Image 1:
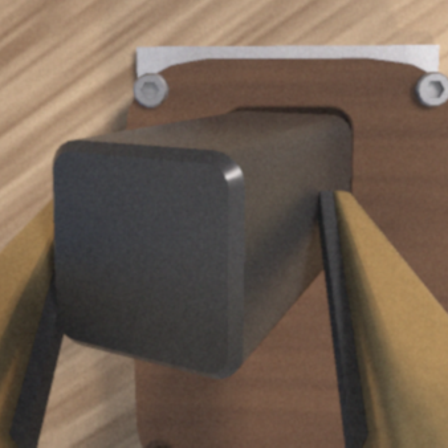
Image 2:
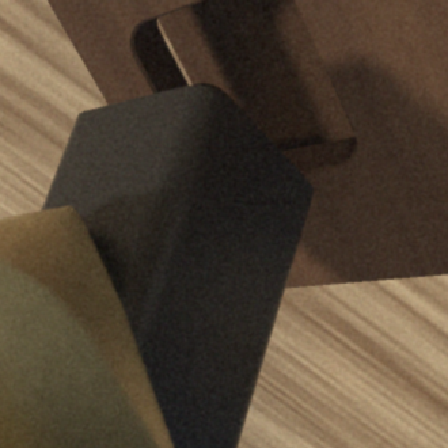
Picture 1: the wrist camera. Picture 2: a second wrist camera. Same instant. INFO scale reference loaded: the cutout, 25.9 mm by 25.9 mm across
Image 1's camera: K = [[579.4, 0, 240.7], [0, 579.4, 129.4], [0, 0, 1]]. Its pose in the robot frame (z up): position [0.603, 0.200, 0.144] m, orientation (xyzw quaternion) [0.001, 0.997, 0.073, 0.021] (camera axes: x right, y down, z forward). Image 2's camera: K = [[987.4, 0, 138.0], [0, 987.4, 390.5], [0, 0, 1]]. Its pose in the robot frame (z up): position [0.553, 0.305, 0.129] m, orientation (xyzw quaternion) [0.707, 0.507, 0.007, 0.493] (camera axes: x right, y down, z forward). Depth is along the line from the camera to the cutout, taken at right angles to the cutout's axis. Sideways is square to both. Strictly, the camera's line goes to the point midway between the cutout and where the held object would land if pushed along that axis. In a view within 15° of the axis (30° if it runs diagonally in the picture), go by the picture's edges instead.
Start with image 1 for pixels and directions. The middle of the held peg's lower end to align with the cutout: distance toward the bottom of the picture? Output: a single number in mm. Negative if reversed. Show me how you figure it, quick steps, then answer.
Leading end at [285, 178], cutout at [286, 171]
Gap along the axis ≈ 11.1 mm
Pushed straight in, it lands at [283, 166]
Its miss has a component of 5.3 px toward the top of the picture
Scale that way ≈ 4.85 px/mm
Offset = 5.3 / 4.85 = 1.1 mm
Answer: 1.1

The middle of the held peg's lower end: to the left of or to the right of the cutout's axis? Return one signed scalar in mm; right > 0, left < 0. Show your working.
Leading end at [285, 178], cutout at [286, 171]
Gap along the axis ≈ 11.1 mm
Pushed straight in, it lands at [283, 166]
Its miss has a component of 2.5 px left
Scale that way ≈ 4.96 px/mm
Offset = 2.5 / 4.96 = 0.5 mm
Answer: -0.5

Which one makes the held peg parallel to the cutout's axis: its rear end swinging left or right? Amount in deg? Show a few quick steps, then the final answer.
Leading end at [285, 178]
30 mm back along its center line: [212, 217]
If it were straight, that would be at [293, 230]
The difference has a component of 81.4 px left
At about 7.47 px/mm, that's 81.4 / 7.47 = 10.9 mm
Its rear end leans asin(10.9 / 30) = 21° that way, so its leading end points right
Answer: Right, 21°

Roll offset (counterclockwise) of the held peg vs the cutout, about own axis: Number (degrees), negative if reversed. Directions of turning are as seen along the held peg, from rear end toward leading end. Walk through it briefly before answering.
Across its leading end, its midline runs from [284, 236] to [286, 119]
Matched to the cutout, that would run from [285, 236] to [286, 119]
So it's rolled about 0°
Answer: 0

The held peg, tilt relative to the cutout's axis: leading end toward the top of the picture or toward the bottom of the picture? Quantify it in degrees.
Down, 2°

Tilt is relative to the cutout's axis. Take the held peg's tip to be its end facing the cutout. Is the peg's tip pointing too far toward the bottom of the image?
Yes
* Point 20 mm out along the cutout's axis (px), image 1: [290, 197]
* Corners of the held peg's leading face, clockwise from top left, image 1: [232, 116], [346, 122], [343, 244], [231, 229]
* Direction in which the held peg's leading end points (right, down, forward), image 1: [0.40, -0.10, 0.91]
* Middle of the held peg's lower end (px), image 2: [197, 148]
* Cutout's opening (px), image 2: [240, 95]
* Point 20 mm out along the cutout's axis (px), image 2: [168, 186]
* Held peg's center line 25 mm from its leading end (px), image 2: [136, 326]
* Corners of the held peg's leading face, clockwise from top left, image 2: [81, 111], [213, 79], [314, 186], [184, 203]
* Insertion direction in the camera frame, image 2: [0.49, -0.70, 0.51]
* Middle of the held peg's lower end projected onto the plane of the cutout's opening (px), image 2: [235, 100]
